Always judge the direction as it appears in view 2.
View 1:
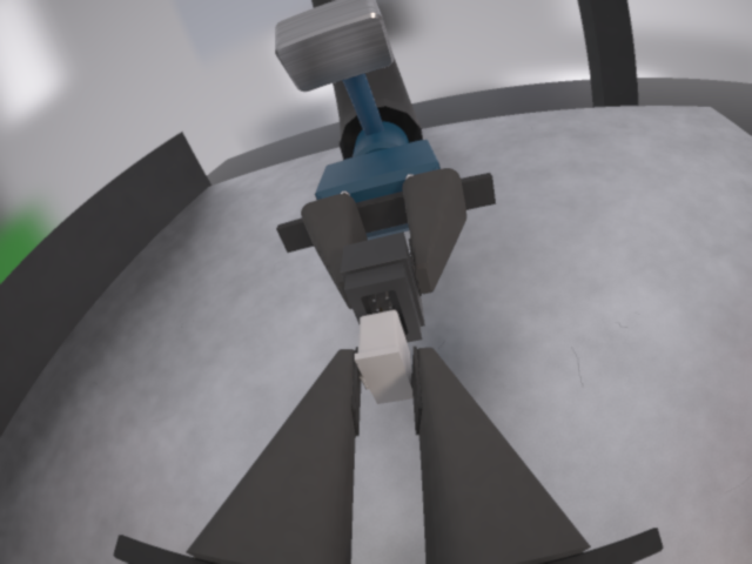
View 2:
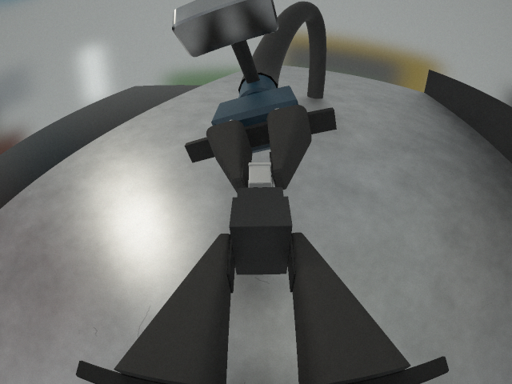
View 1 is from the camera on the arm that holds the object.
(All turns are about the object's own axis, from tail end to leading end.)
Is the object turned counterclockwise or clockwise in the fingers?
clockwise

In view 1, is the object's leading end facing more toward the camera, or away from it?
away

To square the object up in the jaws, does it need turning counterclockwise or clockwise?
counterclockwise
